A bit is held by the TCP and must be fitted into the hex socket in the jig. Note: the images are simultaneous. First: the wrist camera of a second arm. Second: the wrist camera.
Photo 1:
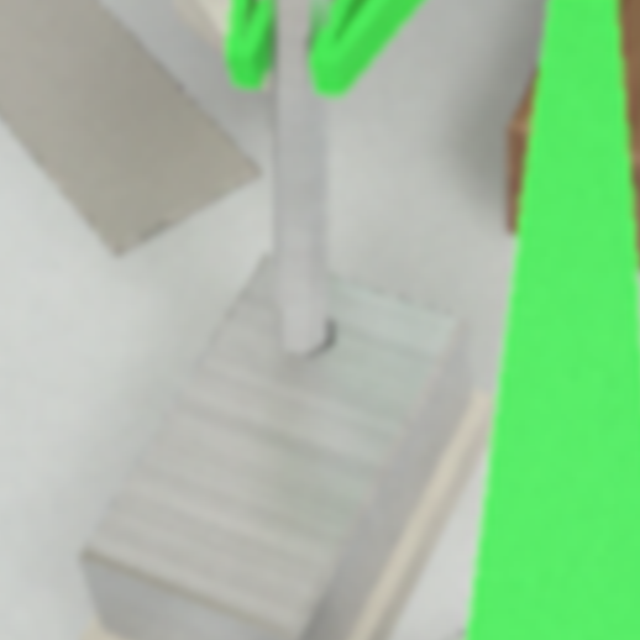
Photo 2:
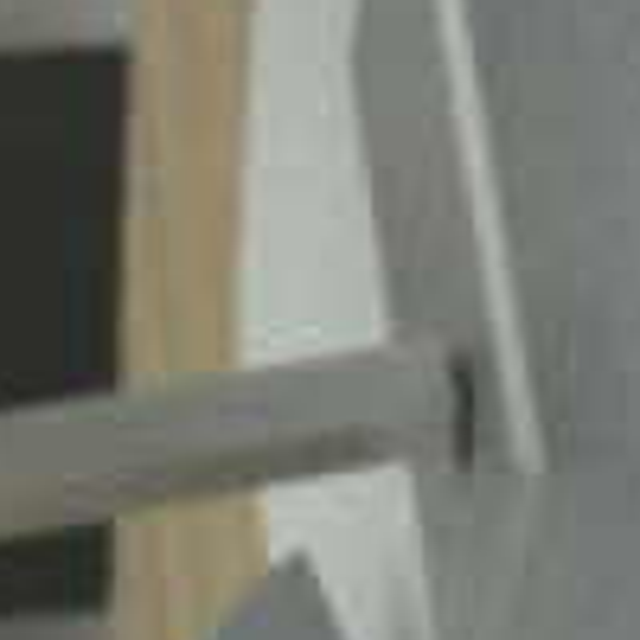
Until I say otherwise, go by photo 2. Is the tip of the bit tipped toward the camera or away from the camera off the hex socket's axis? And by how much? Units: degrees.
away, 5 degrees
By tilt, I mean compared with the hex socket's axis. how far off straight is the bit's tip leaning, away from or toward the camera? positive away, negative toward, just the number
+5°
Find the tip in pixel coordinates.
(447, 392)
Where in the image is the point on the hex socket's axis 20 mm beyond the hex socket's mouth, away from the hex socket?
(64, 435)
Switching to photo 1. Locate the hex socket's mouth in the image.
(307, 333)
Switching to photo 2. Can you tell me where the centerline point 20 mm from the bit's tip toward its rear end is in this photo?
(60, 464)
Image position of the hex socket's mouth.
(461, 415)
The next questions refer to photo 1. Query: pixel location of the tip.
(301, 338)
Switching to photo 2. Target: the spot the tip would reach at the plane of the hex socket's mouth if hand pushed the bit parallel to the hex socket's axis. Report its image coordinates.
(458, 392)
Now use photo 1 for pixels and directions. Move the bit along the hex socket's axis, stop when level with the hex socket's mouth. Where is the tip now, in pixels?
(302, 341)
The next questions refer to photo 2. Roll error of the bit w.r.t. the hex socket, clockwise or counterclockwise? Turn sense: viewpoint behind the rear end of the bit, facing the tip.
counterclockwise
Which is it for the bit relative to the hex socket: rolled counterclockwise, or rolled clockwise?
counterclockwise
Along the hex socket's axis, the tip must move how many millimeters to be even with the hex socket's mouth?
0.6 mm
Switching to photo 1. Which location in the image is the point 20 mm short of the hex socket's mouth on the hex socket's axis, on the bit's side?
(294, 222)
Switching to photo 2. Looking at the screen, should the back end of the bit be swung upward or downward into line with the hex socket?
upward
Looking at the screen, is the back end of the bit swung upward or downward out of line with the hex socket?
downward
